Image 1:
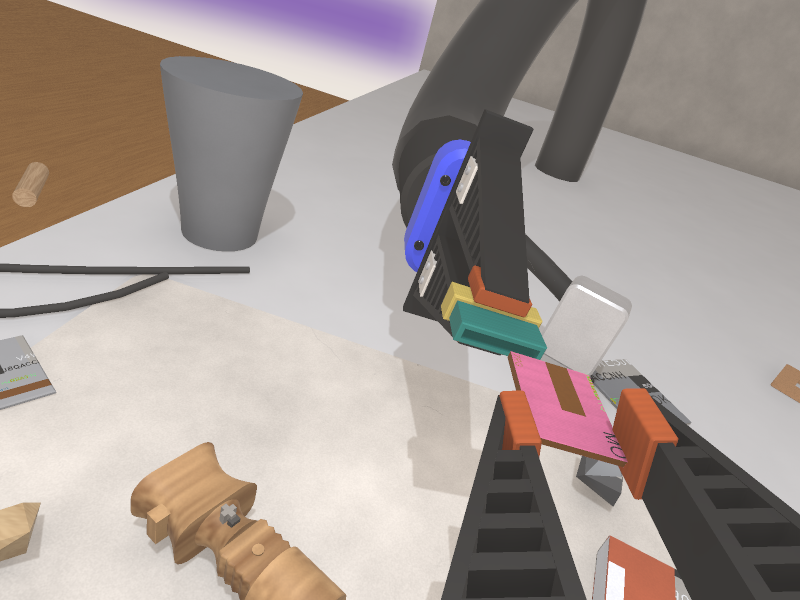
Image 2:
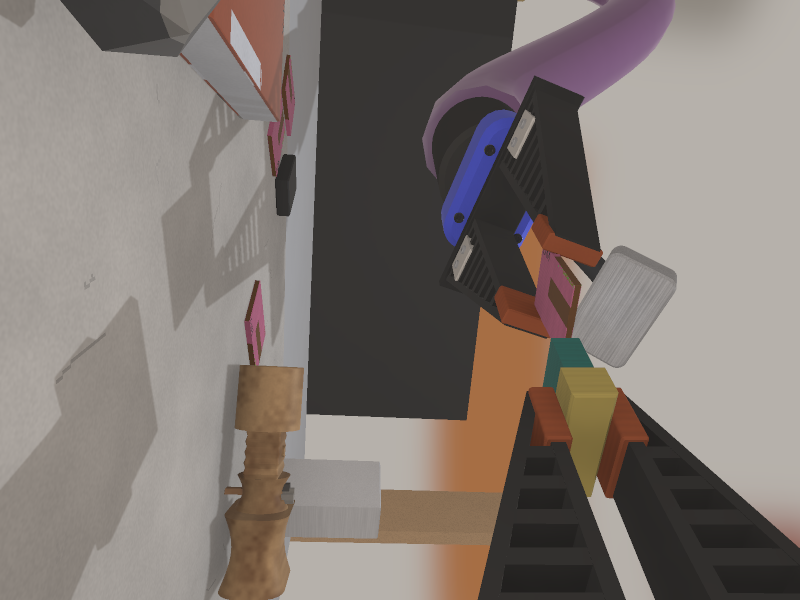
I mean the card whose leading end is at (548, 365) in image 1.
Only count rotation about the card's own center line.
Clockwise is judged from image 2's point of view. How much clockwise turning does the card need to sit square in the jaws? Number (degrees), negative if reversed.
20
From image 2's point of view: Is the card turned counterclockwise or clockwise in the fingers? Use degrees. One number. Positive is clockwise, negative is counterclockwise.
-20
